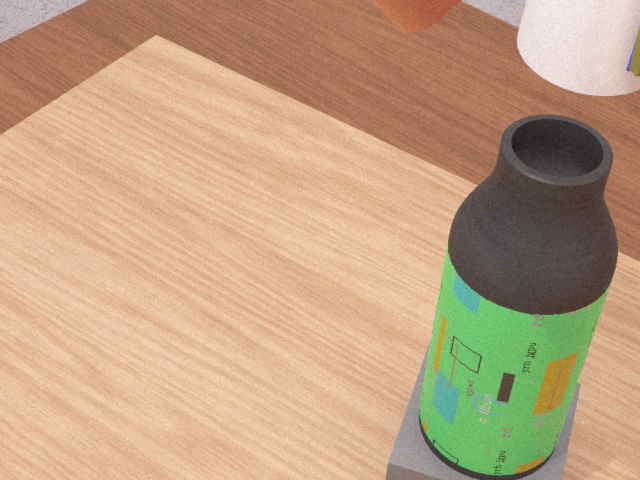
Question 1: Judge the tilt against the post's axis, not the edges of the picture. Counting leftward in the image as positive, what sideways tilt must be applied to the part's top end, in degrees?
3°
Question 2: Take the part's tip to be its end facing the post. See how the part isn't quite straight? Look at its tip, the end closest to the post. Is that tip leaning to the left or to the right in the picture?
Left
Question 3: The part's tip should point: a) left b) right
b
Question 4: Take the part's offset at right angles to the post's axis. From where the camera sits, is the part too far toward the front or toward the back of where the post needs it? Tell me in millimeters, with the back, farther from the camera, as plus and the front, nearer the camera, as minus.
+1.3 mm
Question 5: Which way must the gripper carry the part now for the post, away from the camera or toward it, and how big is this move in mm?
Toward the camera, 1.3 mm.
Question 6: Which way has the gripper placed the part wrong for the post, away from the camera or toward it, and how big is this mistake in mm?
Away from the camera, 1.3 mm.
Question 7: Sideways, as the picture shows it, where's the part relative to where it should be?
Too far right
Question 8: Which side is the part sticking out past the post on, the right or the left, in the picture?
right
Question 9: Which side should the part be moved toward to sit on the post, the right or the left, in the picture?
left
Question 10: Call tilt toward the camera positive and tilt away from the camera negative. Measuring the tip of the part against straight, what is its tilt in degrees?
-3°
